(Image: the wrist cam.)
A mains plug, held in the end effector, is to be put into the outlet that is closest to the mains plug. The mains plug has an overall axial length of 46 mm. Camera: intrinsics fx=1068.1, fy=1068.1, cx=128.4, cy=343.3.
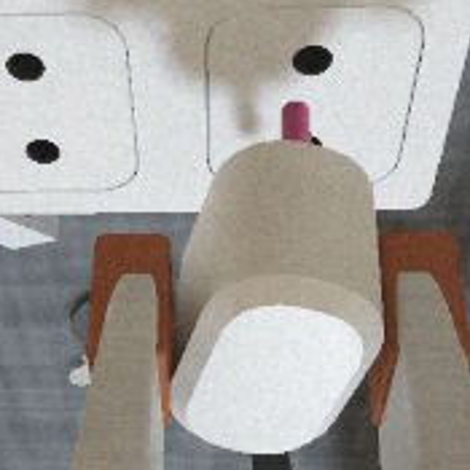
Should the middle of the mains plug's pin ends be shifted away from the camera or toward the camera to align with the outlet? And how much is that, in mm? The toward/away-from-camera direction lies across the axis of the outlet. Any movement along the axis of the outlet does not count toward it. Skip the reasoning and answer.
Toward, 2.6 mm
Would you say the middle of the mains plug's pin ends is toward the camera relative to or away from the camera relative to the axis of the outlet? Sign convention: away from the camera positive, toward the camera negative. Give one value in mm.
2.6
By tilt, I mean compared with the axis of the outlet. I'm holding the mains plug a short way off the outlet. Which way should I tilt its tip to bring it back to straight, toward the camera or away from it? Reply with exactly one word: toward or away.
toward
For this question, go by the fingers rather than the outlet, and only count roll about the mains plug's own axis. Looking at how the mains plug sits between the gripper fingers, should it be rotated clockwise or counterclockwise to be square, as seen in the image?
Counterclockwise
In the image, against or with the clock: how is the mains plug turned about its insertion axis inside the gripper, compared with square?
with the clock
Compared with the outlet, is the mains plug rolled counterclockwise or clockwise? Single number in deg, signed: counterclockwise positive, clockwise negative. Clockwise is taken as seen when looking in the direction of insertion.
-16.8
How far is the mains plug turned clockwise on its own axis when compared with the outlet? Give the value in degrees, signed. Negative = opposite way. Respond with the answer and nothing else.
16.8
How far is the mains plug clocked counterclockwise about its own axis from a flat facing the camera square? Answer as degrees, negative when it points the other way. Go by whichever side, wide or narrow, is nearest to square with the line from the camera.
-18.3
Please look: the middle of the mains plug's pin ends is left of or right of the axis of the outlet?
Left
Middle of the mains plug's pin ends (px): (274, 157)
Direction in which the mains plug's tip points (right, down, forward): [0.10, -0.75, 0.65]
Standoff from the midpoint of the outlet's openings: 7.9 mm
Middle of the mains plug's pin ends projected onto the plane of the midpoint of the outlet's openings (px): (273, 120)
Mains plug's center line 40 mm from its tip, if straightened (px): (282, 378)
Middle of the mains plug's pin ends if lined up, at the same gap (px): (310, 143)
